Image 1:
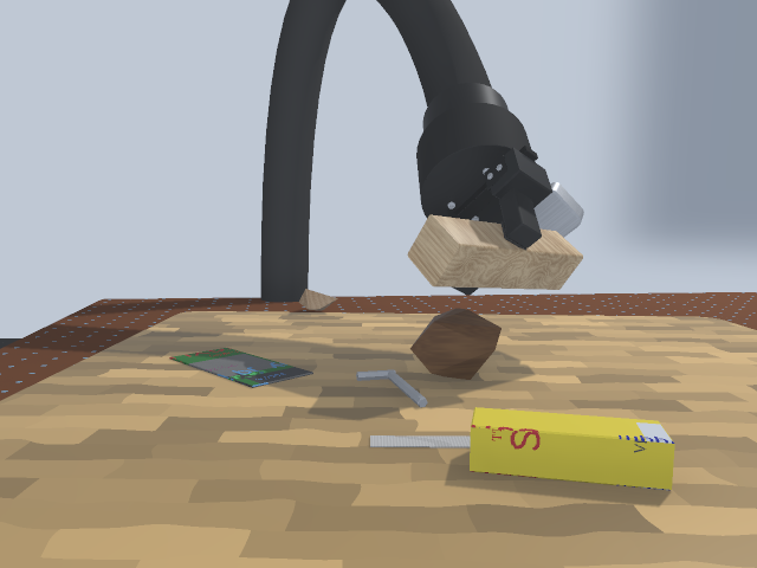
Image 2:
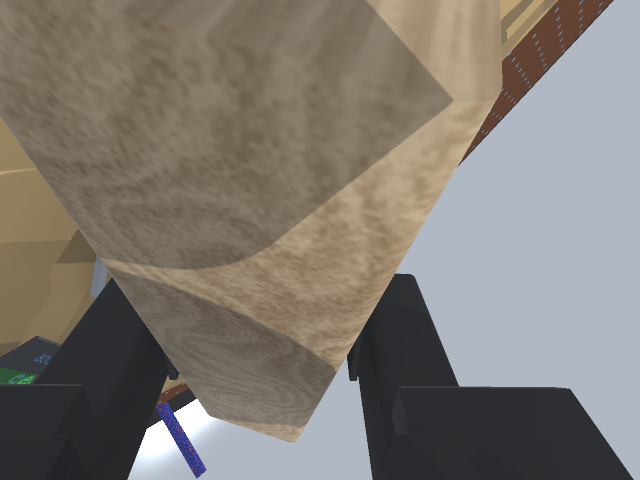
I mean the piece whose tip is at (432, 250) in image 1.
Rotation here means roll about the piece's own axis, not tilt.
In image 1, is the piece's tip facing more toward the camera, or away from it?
toward
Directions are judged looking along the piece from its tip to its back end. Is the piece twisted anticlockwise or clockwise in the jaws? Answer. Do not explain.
anticlockwise
